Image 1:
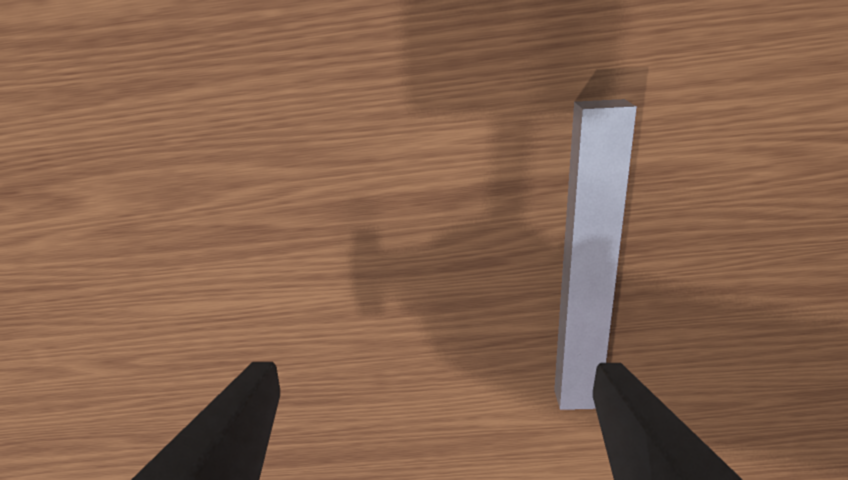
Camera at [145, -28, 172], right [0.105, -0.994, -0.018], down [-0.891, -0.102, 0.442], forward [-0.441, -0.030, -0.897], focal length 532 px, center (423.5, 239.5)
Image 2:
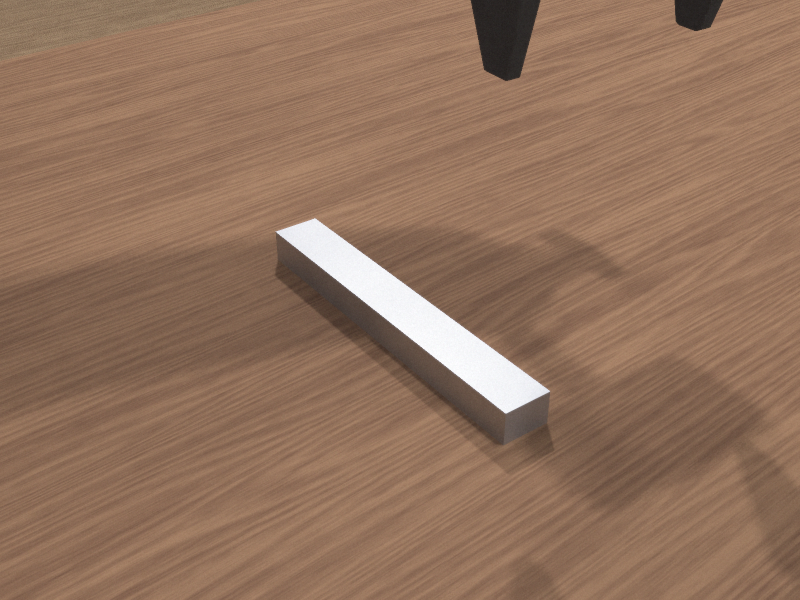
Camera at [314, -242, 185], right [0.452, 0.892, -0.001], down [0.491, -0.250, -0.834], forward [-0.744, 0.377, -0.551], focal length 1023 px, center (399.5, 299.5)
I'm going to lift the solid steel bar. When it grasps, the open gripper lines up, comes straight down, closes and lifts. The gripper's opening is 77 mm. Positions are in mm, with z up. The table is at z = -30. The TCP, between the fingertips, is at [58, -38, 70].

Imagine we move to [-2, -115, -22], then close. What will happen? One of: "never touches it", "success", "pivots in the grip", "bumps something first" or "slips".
success

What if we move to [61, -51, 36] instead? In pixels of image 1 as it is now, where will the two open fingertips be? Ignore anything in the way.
[349, 294] and [607, 294]

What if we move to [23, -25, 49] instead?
[254, 413] and [504, 414]

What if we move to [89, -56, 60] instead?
[361, 253] and [688, 252]

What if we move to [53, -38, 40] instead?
[305, 323] and [563, 323]

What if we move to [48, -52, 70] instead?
[335, 413] and [640, 415]

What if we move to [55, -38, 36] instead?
[308, 307] and [562, 307]

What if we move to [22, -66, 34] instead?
[389, 395] and [619, 396]
